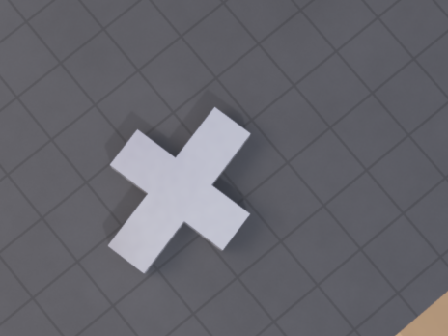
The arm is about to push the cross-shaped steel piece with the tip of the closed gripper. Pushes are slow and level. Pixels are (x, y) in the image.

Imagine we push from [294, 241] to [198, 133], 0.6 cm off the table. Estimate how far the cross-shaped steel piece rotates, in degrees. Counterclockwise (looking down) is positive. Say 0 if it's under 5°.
31
